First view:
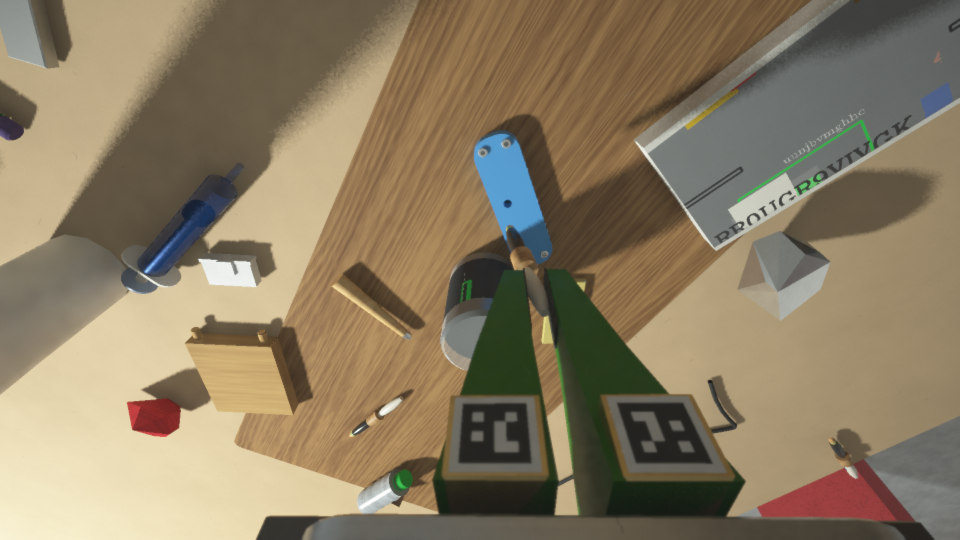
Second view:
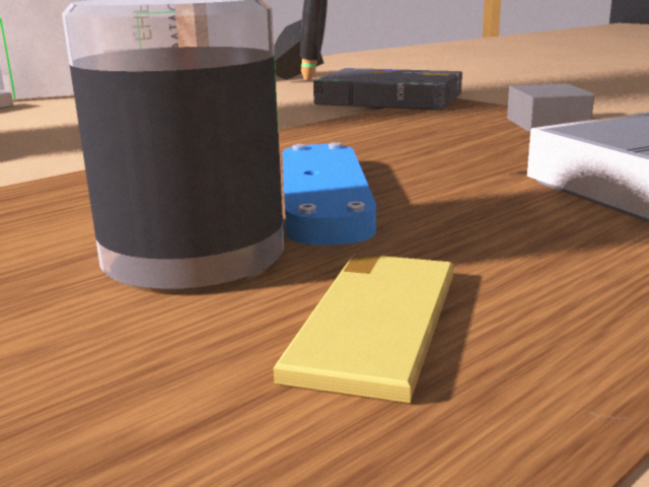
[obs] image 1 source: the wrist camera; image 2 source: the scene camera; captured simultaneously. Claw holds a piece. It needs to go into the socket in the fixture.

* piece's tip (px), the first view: [509, 226]
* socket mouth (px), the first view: [507, 203]
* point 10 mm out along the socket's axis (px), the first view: [508, 211]
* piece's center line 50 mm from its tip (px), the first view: [534, 287]
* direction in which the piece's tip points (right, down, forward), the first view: [-0.11, -0.53, 0.84]
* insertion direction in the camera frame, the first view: [0.03, -0.54, 0.84]
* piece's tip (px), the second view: [307, 79]
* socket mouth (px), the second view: [311, 172]
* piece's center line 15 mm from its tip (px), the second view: [313, 23]
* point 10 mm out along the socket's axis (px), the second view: [310, 138]
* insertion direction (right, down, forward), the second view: [0.02, 0.93, 0.36]
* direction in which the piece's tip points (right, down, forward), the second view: [-0.12, 0.91, 0.39]
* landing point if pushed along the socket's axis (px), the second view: [310, 172]
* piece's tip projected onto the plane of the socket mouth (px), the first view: [507, 203]
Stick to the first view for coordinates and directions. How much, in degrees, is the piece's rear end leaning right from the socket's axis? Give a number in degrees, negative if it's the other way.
+8.2
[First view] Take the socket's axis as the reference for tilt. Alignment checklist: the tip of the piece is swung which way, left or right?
left
